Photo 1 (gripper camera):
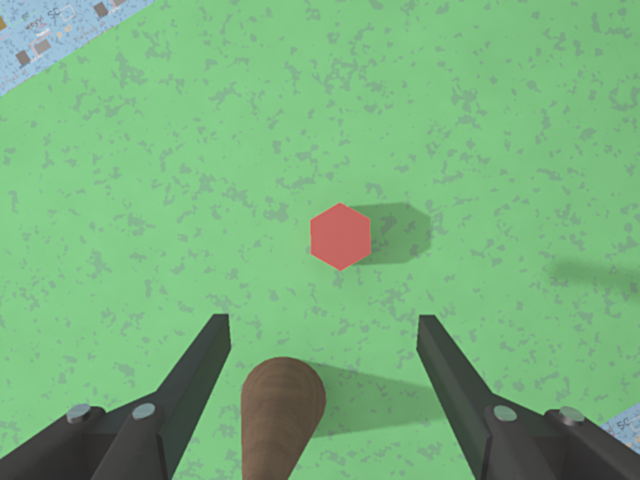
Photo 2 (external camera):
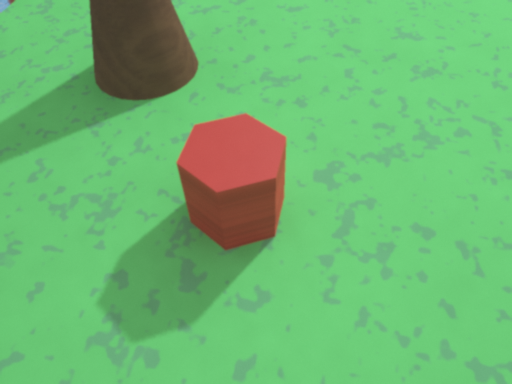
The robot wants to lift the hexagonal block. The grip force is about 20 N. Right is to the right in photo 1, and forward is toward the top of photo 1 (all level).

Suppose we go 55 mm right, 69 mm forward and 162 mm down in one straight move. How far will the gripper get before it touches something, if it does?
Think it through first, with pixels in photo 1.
Path of the gripper's tip: (323, 332) to (388, 199)
Height above the table: 169 mm to 6 mm
After 140 mm, a finger hits the hexagonal block at (324, 226).
Answer: About 140 mm
